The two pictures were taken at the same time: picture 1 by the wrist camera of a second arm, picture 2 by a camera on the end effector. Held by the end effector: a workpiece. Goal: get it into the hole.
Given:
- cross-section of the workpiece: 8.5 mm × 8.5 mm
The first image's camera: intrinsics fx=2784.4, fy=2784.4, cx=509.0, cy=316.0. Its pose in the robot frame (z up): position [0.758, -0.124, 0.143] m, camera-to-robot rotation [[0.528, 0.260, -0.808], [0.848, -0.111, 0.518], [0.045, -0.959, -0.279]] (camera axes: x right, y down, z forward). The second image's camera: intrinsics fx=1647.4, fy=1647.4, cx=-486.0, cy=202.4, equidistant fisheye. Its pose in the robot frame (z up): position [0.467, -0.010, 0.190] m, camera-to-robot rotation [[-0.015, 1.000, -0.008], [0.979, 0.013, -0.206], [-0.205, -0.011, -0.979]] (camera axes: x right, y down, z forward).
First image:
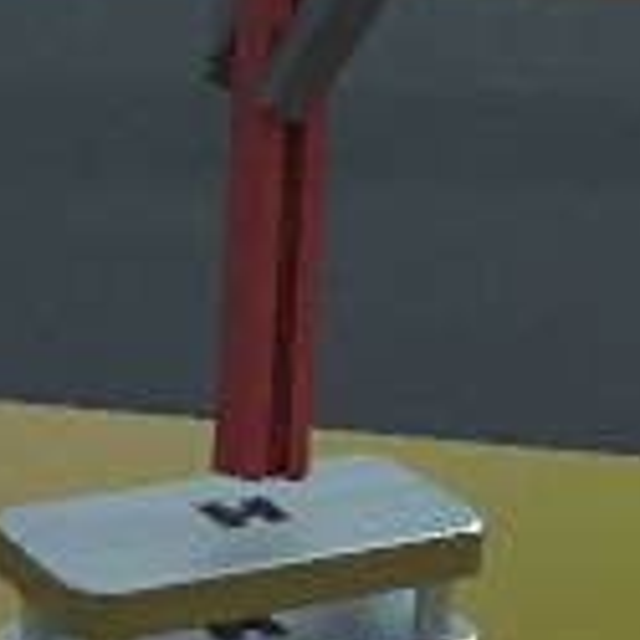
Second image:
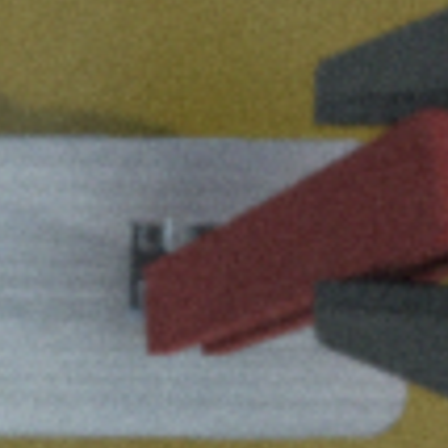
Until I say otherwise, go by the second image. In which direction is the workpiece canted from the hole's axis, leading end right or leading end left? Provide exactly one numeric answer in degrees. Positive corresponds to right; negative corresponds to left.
-8.0

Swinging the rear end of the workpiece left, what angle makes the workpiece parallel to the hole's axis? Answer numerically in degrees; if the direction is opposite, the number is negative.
8.0

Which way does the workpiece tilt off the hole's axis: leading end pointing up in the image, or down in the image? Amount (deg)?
down, 11.0°

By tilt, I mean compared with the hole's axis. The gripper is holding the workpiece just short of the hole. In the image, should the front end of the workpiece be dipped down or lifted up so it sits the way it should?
up

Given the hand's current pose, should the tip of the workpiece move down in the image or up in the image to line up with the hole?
up

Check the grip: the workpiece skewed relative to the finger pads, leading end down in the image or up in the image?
down
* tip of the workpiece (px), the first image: (259, 476)
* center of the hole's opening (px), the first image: (245, 510)
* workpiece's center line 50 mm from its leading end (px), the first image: (282, 61)
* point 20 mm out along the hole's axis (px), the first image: (248, 353)
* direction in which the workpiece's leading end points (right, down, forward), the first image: [-0.06, 1.00, 0.04]
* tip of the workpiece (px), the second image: (183, 312)
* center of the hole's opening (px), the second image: (175, 269)
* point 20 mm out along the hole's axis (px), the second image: (218, 275)
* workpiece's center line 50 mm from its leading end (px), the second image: (412, 210)
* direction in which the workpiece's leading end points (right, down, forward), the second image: [0.06, 0.20, 0.98]
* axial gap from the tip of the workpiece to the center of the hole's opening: 5.6 mm
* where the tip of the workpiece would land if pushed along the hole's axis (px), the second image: (173, 309)
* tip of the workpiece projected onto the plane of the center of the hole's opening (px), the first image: (258, 520)
